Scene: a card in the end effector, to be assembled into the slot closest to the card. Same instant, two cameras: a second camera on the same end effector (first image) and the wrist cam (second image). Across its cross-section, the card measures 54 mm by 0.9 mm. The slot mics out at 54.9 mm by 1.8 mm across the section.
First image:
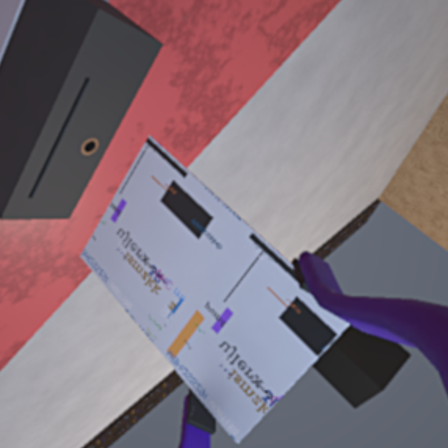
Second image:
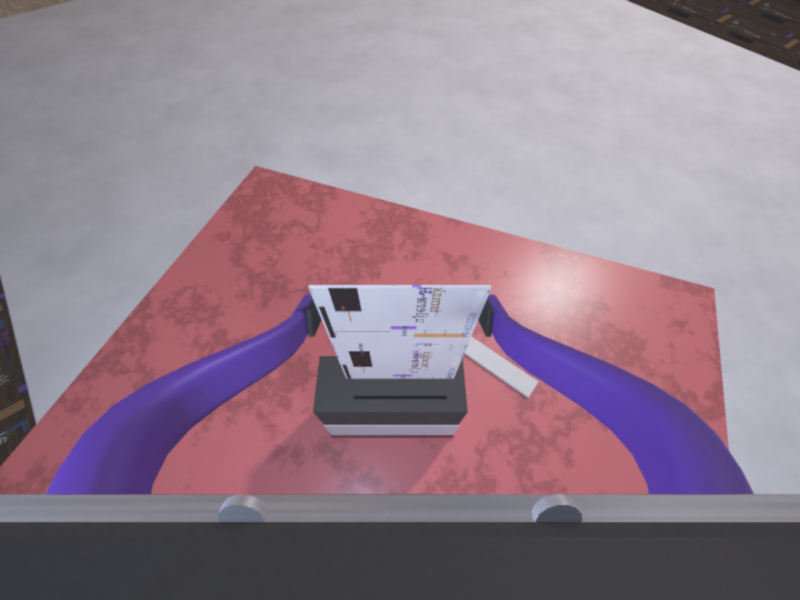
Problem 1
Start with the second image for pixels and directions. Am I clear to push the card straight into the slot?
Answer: Yes. It's lined up and straight, so push it straight in.

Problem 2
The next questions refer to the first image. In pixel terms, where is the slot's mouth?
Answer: (57, 141)

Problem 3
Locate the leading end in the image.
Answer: (112, 199)

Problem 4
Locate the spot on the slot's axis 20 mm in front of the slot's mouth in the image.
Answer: (86, 171)

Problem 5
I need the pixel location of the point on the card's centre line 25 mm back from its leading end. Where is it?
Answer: (156, 245)

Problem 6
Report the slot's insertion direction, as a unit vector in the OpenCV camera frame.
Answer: [-0.68, -0.64, 0.37]

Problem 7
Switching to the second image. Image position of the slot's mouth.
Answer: (400, 397)

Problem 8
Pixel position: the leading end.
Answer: (400, 377)

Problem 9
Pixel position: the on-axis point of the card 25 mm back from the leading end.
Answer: (400, 360)

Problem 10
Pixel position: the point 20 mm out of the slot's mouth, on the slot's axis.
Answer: (400, 387)

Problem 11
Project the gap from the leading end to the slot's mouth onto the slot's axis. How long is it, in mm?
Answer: 36.6 mm

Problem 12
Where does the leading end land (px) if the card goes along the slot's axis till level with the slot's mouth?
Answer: (400, 397)

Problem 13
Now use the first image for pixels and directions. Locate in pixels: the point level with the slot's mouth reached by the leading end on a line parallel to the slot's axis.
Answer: (57, 141)
